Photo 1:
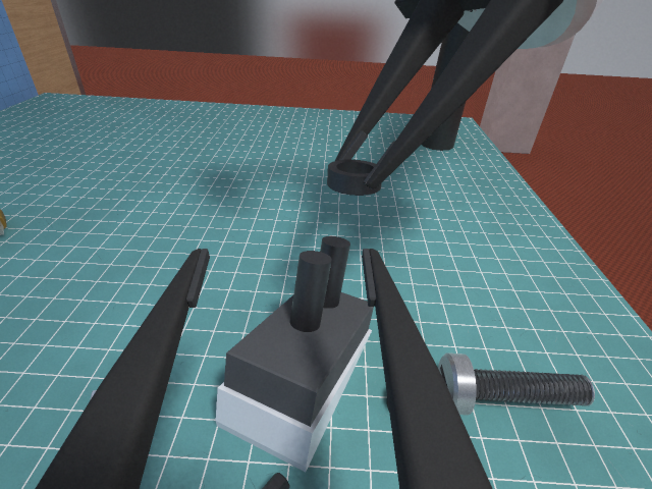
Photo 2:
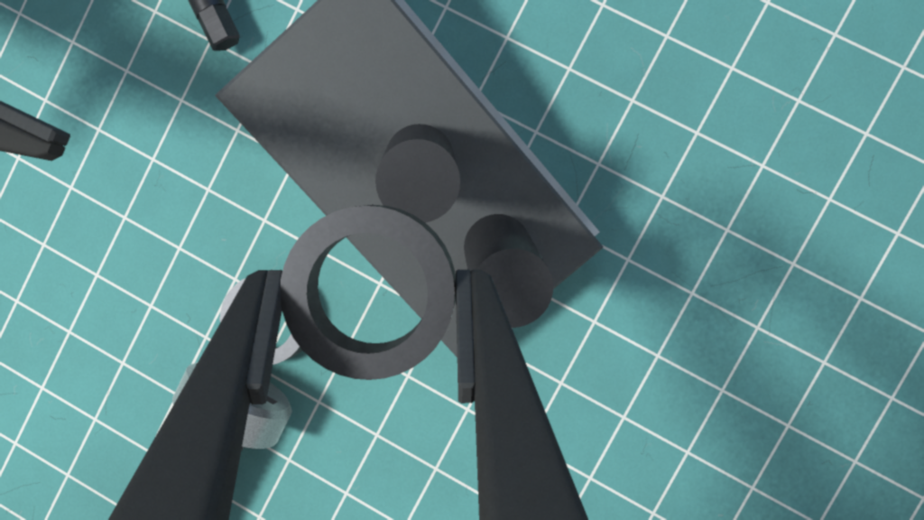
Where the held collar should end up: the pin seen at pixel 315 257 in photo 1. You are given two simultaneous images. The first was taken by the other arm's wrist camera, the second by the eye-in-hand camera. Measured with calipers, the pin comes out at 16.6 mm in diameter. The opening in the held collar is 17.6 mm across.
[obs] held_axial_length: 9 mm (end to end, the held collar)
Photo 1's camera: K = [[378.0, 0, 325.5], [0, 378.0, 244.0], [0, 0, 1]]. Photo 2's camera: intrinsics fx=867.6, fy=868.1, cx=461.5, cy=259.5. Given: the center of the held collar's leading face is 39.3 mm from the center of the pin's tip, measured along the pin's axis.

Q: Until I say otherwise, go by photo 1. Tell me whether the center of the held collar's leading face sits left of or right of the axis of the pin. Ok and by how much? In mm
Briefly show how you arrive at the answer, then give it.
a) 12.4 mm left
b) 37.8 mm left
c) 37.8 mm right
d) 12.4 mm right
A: Leading end at (353, 185), pin at (315, 257)
Gap along the axis ≈ 39.3 mm
Pushed straight on, it lands at (339, 261)
Its miss has a component of 24.6 px right
Scale that way ≈ 1.98 px/mm
Offset = 24.6 / 1.98 = 12.4 mm
So: d
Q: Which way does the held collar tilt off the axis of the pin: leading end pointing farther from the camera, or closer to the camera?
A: farther
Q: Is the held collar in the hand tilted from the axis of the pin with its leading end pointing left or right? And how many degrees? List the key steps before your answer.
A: Leading end at (353, 185)
10 mm back along its center line: (355, 164)
If it were straight, that would be at (357, 164)
The difference has a component of 2.1 px left
At about 2.2 px/mm, that's 2.1 / 2.2 = 1.0 mm
Its tail end leans asin(1.0 / 10) = 6° that way, so its leading end points right
So: right, 6°
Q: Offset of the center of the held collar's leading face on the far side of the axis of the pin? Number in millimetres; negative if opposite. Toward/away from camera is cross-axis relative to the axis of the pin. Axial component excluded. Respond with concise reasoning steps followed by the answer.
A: Leading end at (353, 185), pin at (315, 257)
Gap along the axis ≈ 39.3 mm
Pushed straight on, it lands at (339, 261)
Its miss has a component of 0.1 px closer to the camera
Scale that way ≈ 0.79 px/mm
Offset = 0.1 / 0.79 = 0.1 mm
So: -0.1
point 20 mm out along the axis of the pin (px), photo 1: (321, 220)
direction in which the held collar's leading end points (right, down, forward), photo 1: [-0.05, 0.87, 0.48]
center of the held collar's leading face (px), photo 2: (374, 286)
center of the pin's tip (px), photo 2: (417, 181)
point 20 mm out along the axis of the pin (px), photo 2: (416, 198)
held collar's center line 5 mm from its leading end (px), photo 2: (370, 290)
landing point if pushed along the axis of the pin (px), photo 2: (386, 235)
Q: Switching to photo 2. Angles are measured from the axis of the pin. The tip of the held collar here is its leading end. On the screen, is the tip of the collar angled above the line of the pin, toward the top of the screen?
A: No
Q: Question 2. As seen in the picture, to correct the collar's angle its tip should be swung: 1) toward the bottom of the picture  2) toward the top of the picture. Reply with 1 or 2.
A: 2
